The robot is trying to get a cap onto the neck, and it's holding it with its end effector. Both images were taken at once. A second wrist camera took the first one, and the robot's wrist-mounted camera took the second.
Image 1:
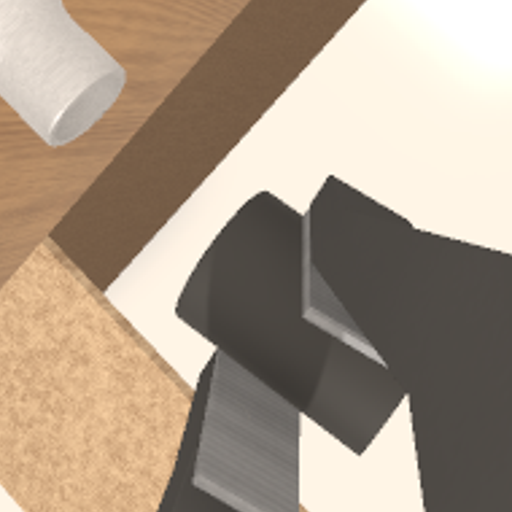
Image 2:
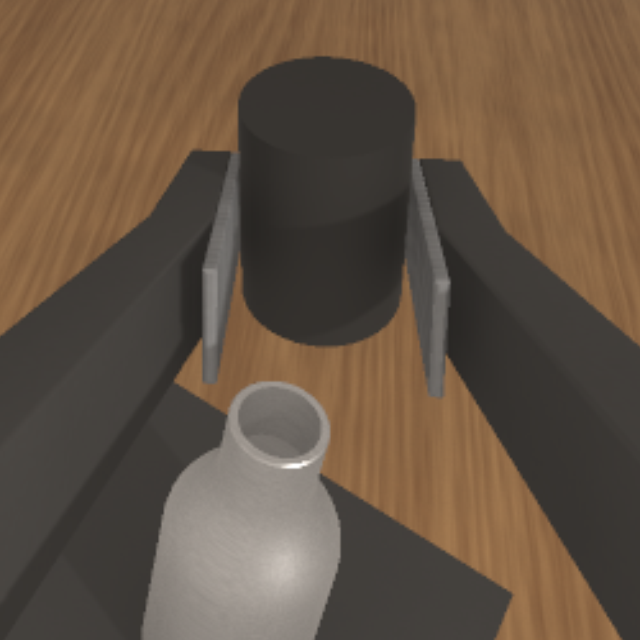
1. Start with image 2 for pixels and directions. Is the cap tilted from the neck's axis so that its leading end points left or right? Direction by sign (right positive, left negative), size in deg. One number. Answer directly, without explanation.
+9.4

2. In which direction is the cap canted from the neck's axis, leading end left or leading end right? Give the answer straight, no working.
Right

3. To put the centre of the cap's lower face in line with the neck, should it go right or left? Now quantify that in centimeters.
Left, 0.08 cm

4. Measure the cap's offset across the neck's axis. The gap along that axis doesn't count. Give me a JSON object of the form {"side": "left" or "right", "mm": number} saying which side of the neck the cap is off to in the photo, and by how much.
{"side": "right", "mm": 0.8}

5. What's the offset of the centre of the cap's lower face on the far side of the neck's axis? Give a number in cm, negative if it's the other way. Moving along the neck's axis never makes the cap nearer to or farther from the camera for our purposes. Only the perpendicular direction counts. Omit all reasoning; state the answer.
-0.06
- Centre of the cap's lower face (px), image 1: [221, 252]
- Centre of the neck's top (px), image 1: [88, 109]
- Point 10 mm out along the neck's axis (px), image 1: [137, 158]
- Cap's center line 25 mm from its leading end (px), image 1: [380, 369]
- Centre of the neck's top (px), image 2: [279, 421]
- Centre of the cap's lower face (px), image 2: [320, 287]
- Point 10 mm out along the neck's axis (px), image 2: [292, 373]
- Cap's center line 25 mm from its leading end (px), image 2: [325, 130]
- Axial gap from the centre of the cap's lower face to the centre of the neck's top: 2.73 cm
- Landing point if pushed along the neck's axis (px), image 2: [284, 426]
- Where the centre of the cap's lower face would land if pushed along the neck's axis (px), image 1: [82, 112]
